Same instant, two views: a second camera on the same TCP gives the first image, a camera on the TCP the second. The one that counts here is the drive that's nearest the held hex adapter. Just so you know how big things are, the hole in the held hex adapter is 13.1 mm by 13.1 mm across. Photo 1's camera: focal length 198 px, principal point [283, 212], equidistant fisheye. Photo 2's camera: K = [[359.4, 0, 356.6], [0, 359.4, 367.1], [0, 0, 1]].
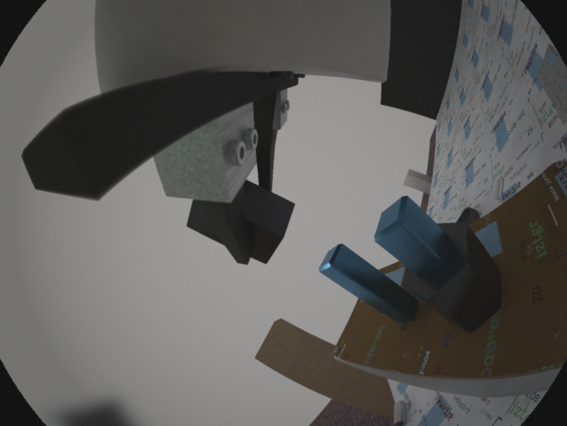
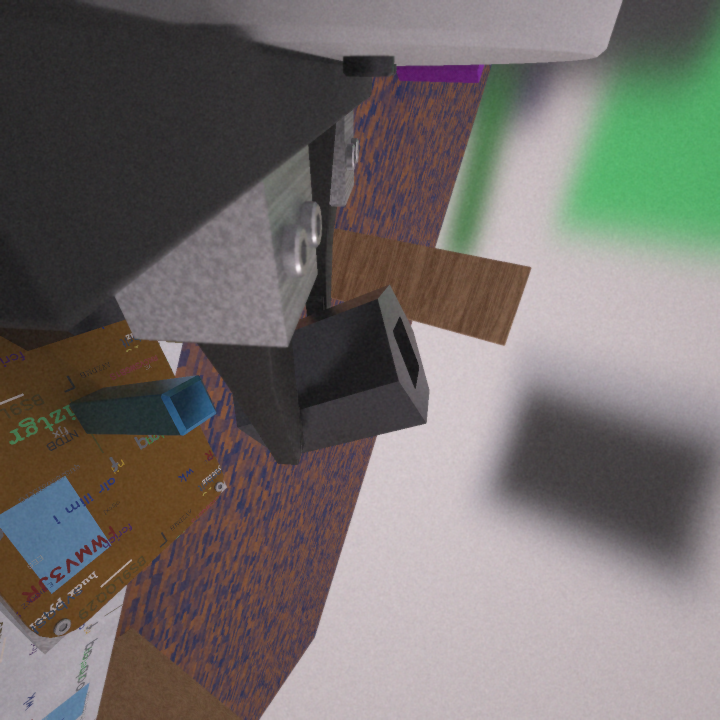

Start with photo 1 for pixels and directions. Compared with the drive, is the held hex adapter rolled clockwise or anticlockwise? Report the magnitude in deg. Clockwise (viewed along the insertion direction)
1 degree anticlockwise
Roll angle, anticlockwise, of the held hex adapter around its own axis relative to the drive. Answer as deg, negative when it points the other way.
1
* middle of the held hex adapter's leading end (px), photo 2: [269, 394]
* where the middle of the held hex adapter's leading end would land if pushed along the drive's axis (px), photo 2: [206, 399]
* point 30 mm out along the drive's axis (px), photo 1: [274, 218]
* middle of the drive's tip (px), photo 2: [193, 404]
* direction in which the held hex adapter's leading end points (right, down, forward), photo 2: [-0.90, 0.28, 0.34]
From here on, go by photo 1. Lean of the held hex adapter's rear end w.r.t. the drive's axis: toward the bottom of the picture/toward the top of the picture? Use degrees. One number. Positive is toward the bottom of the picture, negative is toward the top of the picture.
10
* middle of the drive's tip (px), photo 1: [328, 256]
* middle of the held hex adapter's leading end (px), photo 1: [278, 232]
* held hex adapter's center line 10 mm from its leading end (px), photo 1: [257, 222]
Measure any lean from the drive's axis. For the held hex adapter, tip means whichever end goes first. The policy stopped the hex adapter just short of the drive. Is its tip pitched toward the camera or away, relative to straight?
Its tip is pitched away from the camera.
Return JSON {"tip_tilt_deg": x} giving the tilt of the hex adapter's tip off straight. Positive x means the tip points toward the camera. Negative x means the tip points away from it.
{"tip_tilt_deg": -12}
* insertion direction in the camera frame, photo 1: [0.81, 0.58, -0.07]
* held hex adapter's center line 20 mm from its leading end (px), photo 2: [340, 371]
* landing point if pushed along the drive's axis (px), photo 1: [323, 264]
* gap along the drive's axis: 25.0 mm
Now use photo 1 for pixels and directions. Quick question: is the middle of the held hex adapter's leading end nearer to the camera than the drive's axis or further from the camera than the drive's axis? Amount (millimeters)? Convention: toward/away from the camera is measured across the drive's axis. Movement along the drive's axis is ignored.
1.4 mm nearer
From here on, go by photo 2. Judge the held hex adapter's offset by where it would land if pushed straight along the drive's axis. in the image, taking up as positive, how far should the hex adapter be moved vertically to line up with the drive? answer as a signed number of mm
-1.2 mm
